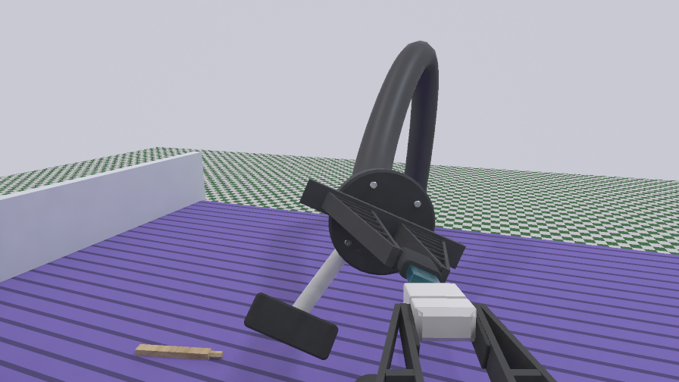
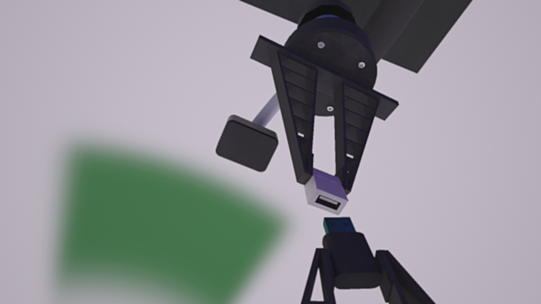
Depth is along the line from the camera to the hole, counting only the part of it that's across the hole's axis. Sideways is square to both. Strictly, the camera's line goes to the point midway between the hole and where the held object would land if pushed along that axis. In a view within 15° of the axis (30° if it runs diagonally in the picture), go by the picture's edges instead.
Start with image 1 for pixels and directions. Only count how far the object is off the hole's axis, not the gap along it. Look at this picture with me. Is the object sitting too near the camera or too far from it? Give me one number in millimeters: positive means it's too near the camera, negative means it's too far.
-0.8 mm
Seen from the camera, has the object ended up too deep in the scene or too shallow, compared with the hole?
Too deep
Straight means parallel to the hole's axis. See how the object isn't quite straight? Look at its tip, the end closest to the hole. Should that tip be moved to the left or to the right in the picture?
Right
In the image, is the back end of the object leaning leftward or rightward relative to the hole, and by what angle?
Rightward, 2°
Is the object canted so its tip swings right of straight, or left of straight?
Left
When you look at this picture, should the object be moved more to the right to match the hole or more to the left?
left
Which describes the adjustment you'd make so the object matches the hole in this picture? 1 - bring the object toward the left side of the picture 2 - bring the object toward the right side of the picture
1
